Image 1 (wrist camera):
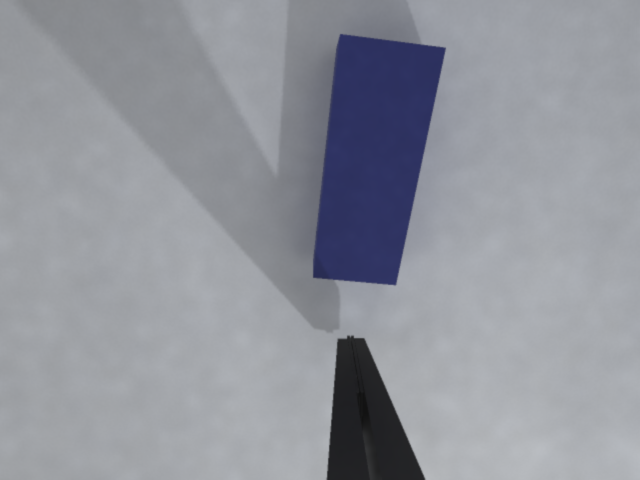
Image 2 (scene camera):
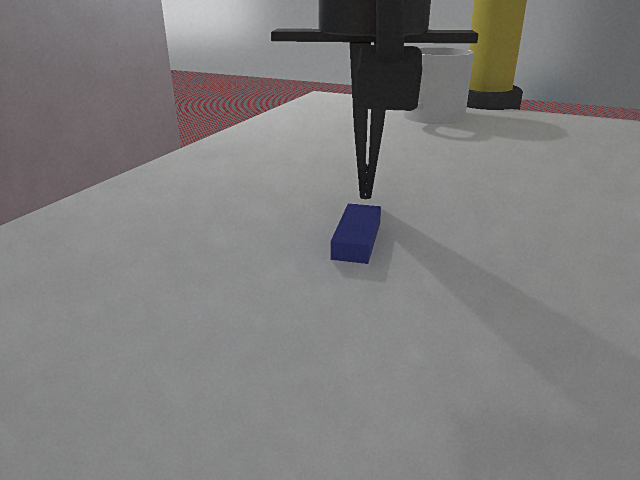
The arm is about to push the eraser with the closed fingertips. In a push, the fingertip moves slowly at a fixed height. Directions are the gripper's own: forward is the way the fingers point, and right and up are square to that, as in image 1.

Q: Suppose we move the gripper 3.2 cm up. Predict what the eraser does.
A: It slides along with almost no turn.

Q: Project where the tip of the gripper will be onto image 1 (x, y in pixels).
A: [353, 263]
